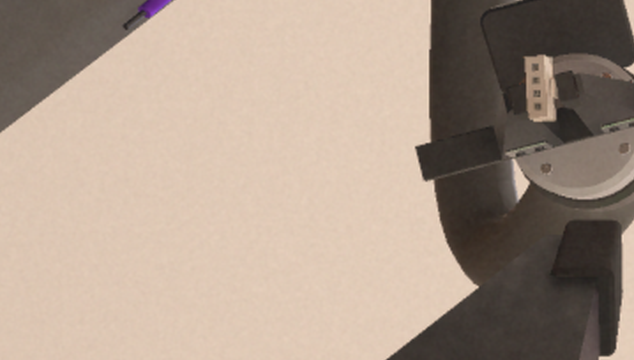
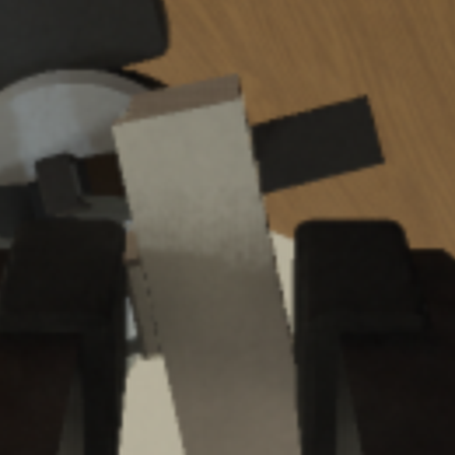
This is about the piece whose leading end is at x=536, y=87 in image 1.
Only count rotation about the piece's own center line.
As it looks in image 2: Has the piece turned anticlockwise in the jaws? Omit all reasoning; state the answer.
yes
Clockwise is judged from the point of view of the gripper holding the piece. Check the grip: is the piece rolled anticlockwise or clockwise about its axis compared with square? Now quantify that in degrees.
anticlockwise, 12 deg
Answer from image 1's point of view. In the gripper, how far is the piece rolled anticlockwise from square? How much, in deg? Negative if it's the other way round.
-12
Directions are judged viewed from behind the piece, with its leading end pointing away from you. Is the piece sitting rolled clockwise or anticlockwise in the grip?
anticlockwise
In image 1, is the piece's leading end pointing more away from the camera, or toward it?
toward
